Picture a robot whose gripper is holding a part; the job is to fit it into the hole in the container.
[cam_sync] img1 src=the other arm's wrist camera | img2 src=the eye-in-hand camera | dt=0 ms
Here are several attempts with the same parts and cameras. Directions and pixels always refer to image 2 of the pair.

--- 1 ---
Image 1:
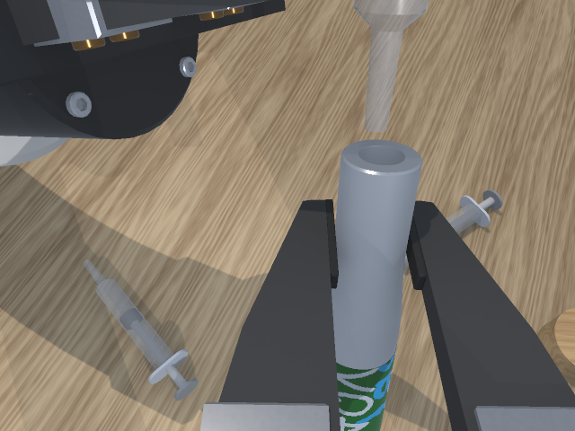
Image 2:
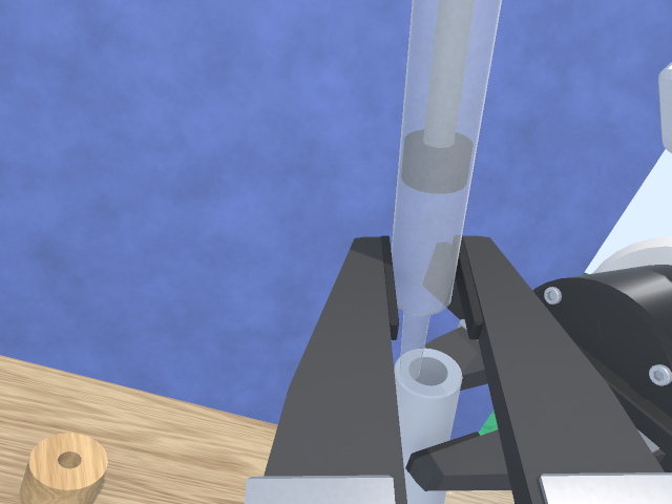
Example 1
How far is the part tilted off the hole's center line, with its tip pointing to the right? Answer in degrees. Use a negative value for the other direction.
0
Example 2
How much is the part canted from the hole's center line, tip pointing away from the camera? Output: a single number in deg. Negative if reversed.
0
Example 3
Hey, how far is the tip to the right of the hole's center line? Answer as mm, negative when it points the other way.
-4

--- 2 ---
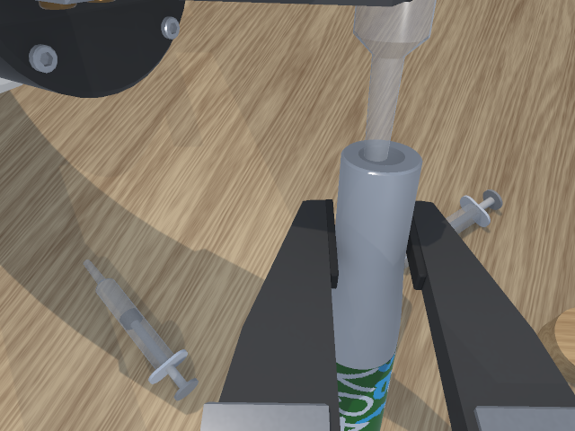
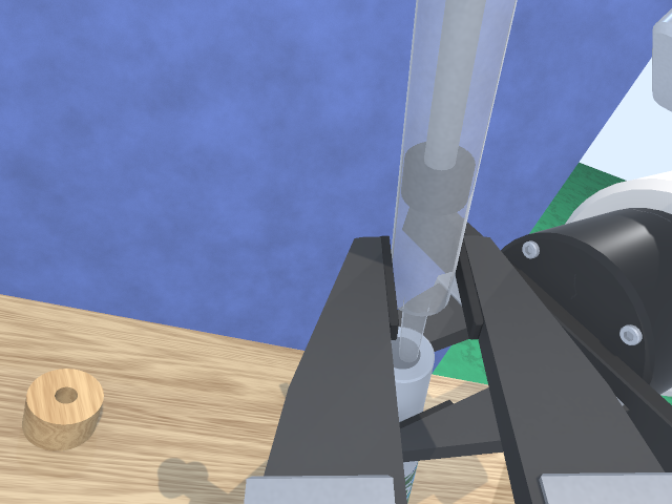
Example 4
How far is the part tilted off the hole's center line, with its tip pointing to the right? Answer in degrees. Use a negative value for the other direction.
0
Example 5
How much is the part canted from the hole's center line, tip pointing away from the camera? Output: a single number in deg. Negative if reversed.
0
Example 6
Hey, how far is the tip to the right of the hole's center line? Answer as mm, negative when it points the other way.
1

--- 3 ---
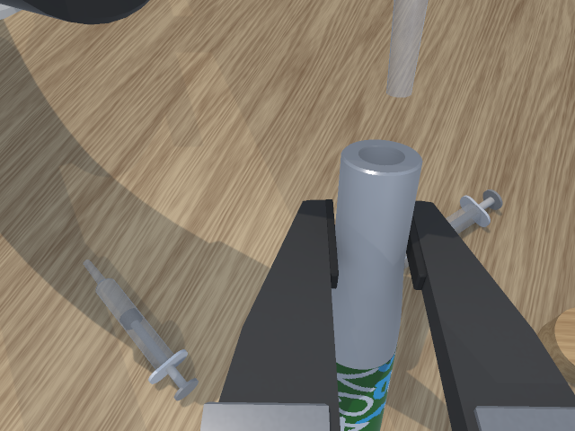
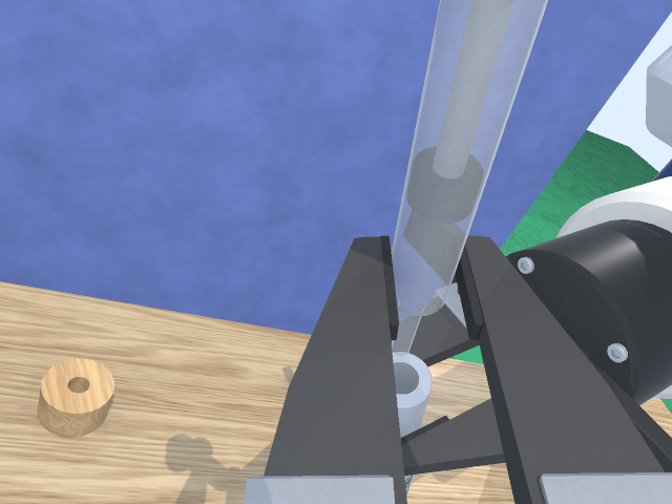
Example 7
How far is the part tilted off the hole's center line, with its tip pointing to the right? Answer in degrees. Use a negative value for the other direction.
-3
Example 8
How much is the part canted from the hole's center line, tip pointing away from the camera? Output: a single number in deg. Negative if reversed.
-1
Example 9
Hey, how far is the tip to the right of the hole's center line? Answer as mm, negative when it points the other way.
-1

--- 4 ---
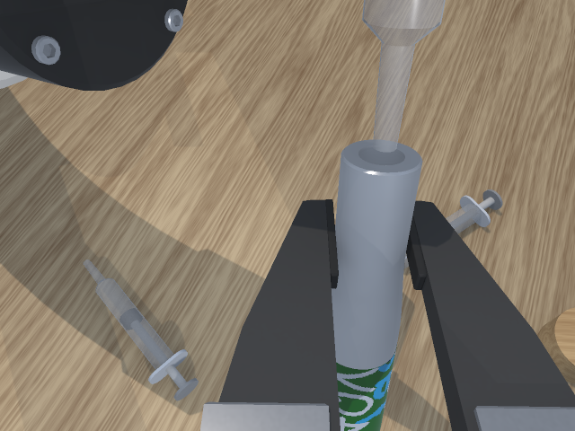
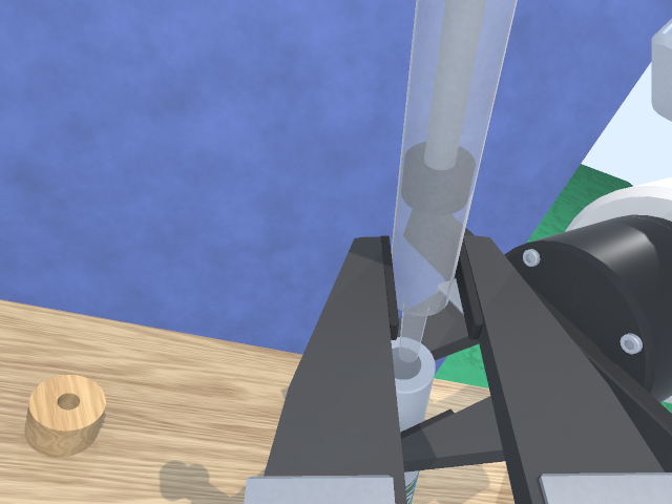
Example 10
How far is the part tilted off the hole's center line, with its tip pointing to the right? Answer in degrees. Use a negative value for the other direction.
0
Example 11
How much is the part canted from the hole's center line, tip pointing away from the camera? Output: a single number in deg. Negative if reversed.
0
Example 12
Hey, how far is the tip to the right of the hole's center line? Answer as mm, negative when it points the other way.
1

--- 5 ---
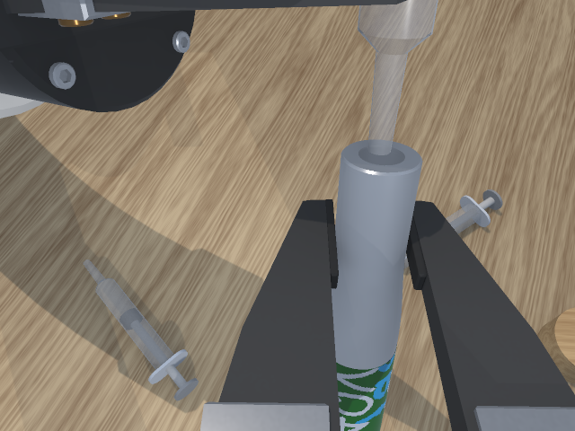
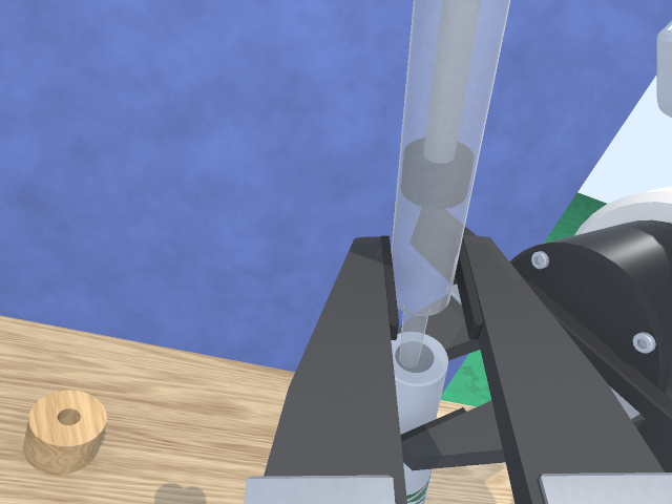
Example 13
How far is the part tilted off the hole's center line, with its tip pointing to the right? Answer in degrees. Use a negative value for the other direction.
0
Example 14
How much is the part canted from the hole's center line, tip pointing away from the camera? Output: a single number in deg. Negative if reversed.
0
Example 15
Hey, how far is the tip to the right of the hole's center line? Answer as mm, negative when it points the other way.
-1
